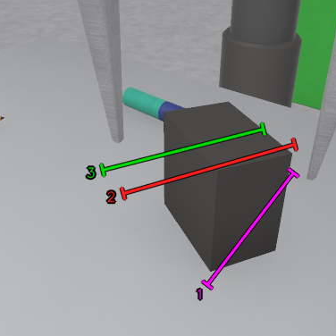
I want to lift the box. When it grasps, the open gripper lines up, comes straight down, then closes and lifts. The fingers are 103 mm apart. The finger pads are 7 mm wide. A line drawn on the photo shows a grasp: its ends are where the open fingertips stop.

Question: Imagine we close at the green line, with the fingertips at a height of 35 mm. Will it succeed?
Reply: Yes.
